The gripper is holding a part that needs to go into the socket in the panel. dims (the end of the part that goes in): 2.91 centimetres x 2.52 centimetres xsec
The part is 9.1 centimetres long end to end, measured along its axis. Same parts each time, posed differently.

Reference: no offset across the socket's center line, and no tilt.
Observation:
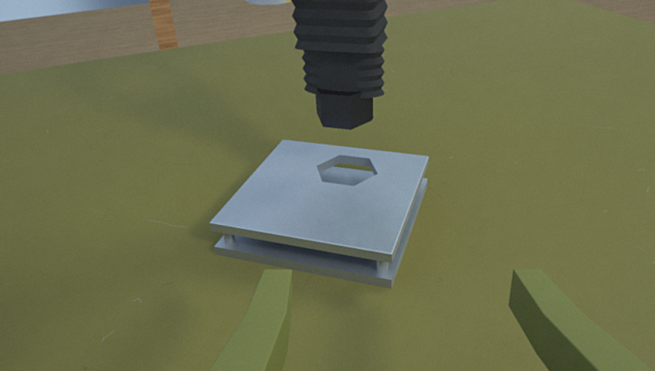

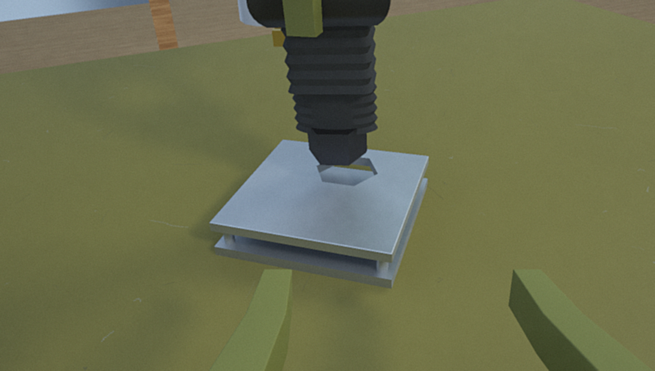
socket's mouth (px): [346, 169]

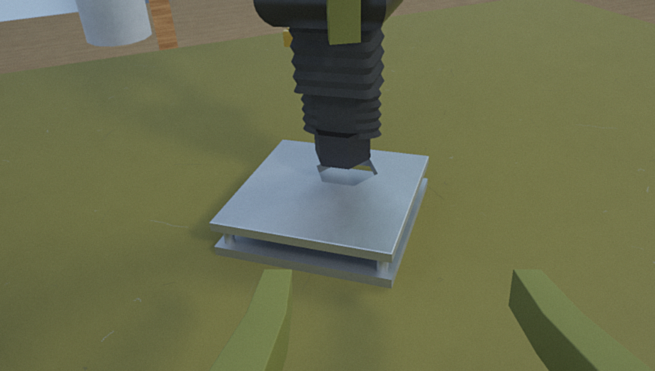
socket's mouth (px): [346, 169]

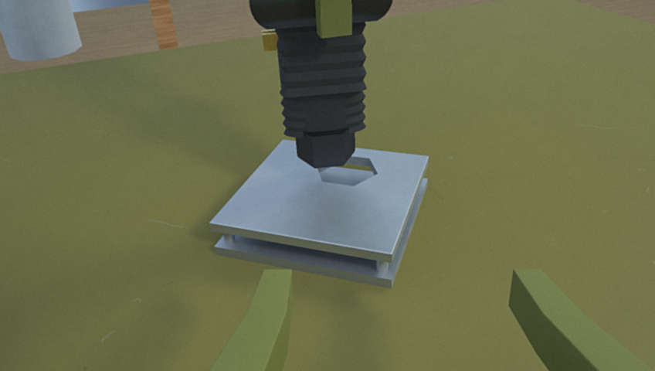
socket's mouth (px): [346, 169]

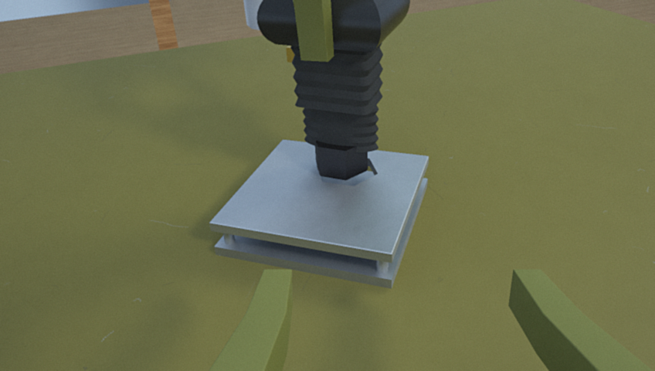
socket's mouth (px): [346, 169]

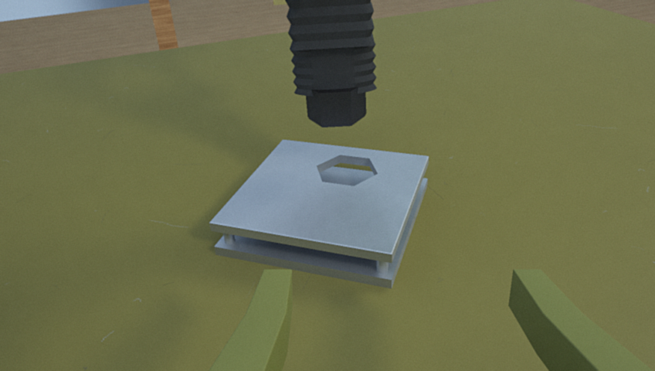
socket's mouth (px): [346, 169]

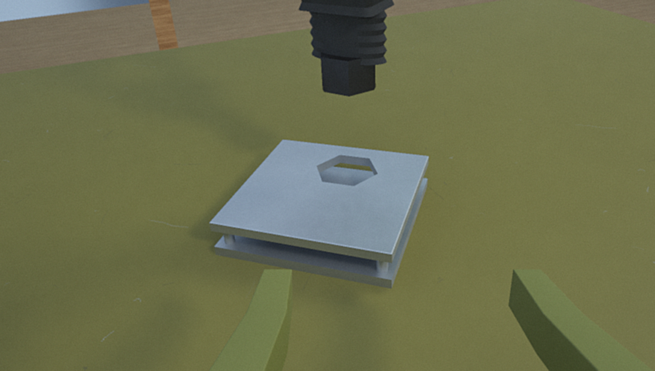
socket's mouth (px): [346, 169]

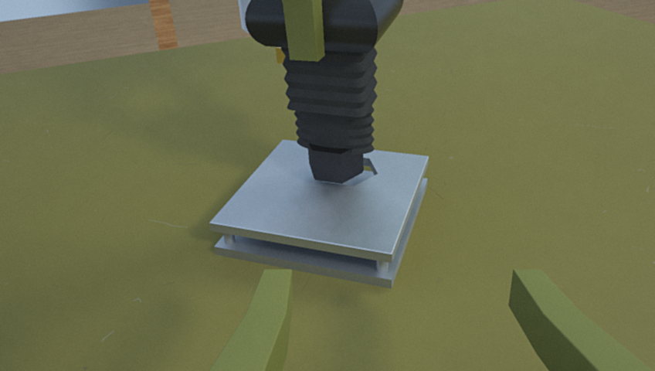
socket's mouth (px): [346, 169]
